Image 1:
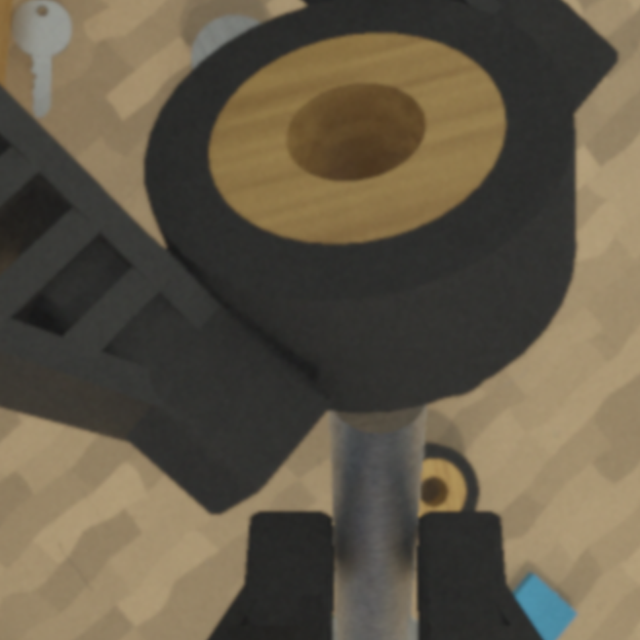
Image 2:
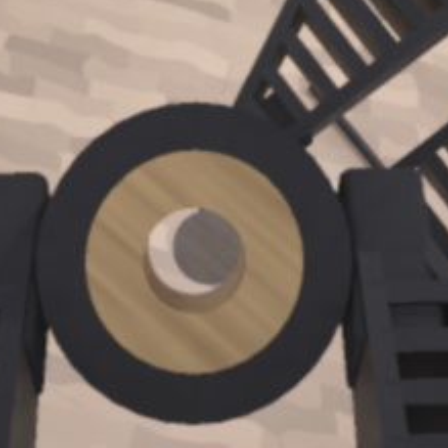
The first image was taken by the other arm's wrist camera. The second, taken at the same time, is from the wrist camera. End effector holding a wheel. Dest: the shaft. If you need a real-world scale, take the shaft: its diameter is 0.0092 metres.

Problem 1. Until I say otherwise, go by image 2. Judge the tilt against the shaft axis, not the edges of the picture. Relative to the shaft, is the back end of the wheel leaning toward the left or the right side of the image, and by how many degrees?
Toward the right side, 6 degrees

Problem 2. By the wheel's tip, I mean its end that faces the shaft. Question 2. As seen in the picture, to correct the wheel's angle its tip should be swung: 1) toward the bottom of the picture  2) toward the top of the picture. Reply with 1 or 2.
1

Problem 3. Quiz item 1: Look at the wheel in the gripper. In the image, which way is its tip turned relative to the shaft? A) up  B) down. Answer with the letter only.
A

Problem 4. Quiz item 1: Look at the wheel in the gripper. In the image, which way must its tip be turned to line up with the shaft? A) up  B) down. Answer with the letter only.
B
